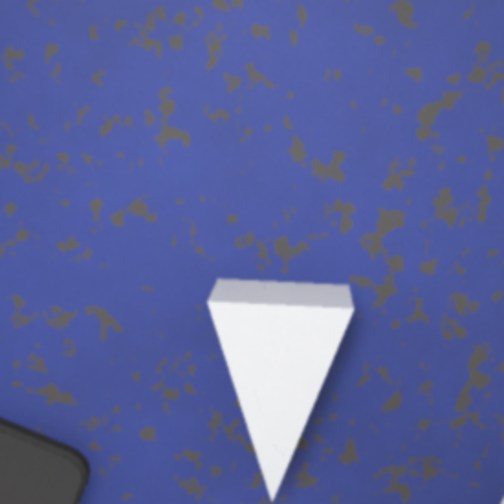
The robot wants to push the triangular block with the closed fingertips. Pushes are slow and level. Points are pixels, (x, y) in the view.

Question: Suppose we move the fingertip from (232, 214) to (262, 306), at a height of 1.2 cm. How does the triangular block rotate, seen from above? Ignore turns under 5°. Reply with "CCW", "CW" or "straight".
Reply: straight
